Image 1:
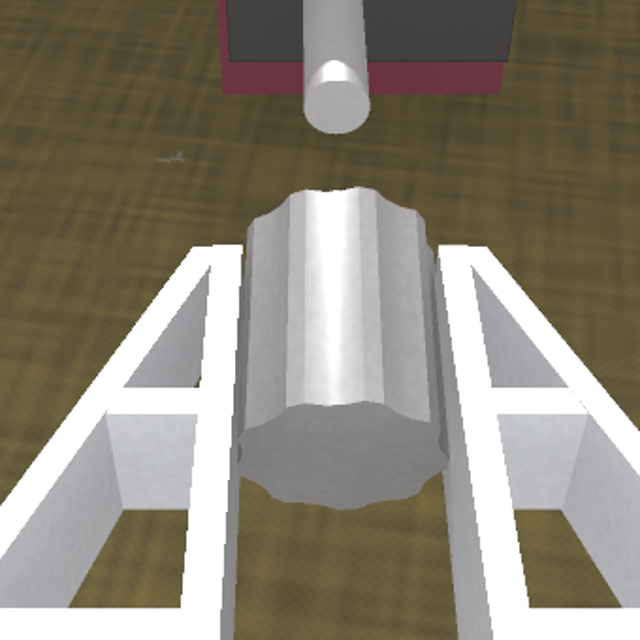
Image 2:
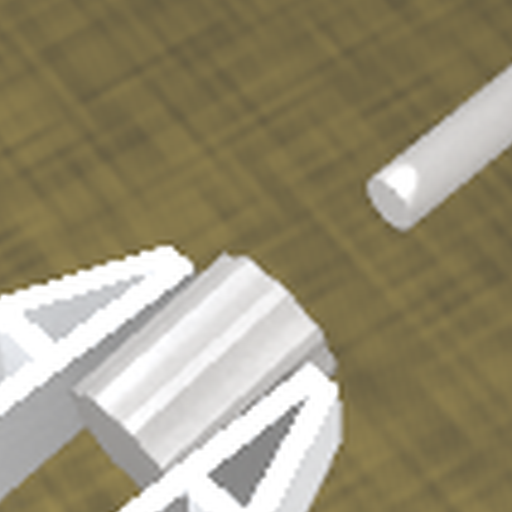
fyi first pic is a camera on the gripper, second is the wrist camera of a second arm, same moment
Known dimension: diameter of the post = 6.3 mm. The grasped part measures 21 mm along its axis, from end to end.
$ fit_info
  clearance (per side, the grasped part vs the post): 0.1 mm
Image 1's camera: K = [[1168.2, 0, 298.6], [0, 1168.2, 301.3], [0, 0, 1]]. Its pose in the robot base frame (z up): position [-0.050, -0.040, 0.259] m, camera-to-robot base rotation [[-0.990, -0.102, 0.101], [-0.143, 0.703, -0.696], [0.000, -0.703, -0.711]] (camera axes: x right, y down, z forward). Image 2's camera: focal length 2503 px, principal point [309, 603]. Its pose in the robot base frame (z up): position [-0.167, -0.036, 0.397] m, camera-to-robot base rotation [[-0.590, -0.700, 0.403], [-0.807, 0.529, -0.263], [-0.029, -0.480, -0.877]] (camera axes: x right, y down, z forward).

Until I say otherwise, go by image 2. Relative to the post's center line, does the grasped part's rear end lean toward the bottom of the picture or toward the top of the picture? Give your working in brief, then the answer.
Leading end at [280, 315]
20 mm back along its center line: [136, 445]
If it were straight, that would be at [134, 434]
The difference has a component of 10.1 px toward the bottom of the picture
At about 10.14 px/mm, that's 10.1 / 10.14 = 1.0 mm
Its rear end leans asin(1.0 / 20) = 3° that way, so its leading end points toward the top of the picture
Answer: Down
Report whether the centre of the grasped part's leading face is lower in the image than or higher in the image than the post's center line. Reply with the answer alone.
Lower
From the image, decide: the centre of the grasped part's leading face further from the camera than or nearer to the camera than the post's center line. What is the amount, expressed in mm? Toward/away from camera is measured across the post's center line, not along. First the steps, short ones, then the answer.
Image 2: leading end at [280, 315], post at [389, 203]
Image 1: leading end at [338, 248], post at [336, 107]
Let g be the gap along the axis, d the offset away from image 2's camera, and s the offset downward in image 2
s ≈ 1.7 mm
In image 2 it looks 15.5 mm out along the axis: 0.9 g + 0.43 d = 15.5
In image 1 it looks -0.4 mm across the axis (right is positive): -0.52 d + 0.85 s = -0.4
Solving: g = 15.5 mm, d = 3.5 mm
Answer: 3.5 mm further
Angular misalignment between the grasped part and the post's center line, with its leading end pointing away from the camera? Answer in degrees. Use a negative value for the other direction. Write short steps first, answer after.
Leading end at [280, 315]
20 mm back along its center line: [136, 445]
If it were straight, that would be at [134, 434]
The difference has a component of 7.0 px further from the camera
At about 3.11 px/mm, that's 7.0 / 3.11 = 2.3 mm
Its rear end leans asin(2.3 / 20) = 7° that way, so its leading end points nearer to the camera
Answer: -7
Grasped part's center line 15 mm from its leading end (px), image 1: [340, 390]
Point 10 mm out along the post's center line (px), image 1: [339, 173]
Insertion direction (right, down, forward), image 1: [0.00, -0.71, 0.70]
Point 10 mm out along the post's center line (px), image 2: [319, 261]
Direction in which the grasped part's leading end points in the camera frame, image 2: [0.71, -0.67, 0.20]
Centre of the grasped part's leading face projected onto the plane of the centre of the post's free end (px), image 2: [388, 226]
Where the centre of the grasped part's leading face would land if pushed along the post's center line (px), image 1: [334, 140]
